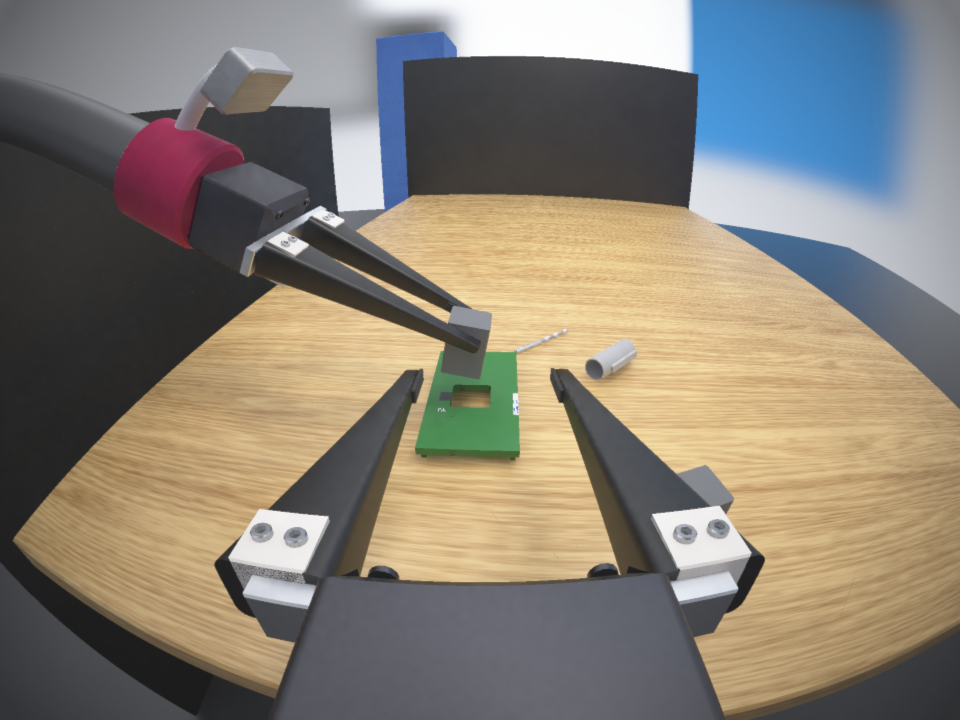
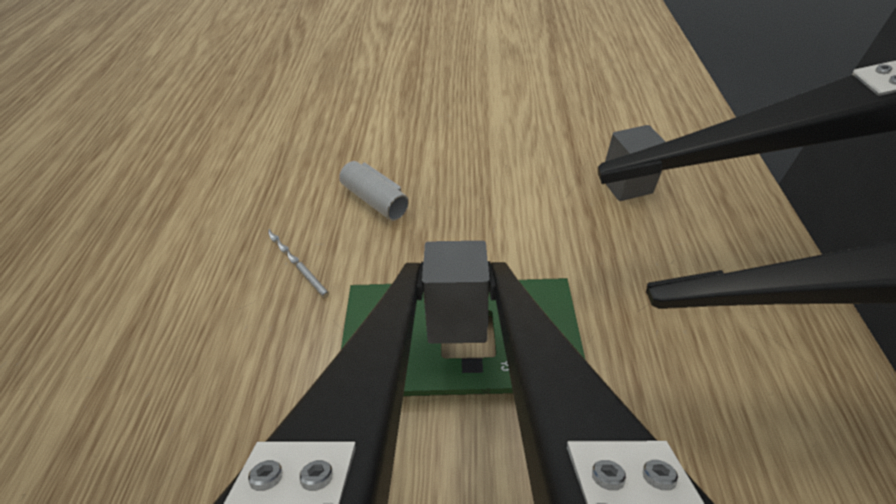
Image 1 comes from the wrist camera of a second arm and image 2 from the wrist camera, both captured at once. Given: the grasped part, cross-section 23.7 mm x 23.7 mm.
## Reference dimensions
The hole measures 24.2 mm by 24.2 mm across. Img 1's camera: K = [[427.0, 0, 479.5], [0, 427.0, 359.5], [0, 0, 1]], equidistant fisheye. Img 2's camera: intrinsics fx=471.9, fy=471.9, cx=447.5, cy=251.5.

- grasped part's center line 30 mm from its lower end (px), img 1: [470, 321]
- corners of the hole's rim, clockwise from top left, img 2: [440, 311], [492, 309], [496, 356], [441, 358]
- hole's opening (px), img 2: [467, 333]
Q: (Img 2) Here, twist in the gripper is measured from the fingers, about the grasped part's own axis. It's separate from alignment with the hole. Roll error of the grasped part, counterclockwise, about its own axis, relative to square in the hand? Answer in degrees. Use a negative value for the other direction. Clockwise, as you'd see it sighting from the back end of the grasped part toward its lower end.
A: 0
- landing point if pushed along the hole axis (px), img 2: [458, 343]
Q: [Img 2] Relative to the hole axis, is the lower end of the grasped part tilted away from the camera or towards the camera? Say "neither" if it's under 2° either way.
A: towards
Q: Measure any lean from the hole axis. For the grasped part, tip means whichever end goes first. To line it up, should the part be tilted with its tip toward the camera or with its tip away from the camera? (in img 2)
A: Tilt it 11° with its tip away from the camera.
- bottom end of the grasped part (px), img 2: [457, 320]
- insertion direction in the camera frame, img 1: [0.01, 0.87, 0.50]
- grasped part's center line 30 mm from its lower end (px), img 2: [455, 265]
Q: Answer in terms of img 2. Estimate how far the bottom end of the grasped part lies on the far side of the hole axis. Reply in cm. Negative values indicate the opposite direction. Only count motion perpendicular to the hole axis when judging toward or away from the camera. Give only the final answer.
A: -0.5
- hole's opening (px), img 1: [470, 395]
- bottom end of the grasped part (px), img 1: [462, 365]
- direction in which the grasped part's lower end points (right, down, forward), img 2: [0.03, 0.78, 0.63]
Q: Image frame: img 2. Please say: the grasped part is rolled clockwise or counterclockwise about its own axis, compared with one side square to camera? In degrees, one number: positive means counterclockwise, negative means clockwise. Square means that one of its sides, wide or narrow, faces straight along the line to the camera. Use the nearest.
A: -1
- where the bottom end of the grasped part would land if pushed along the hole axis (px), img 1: [463, 391]
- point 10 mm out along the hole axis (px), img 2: [467, 321]
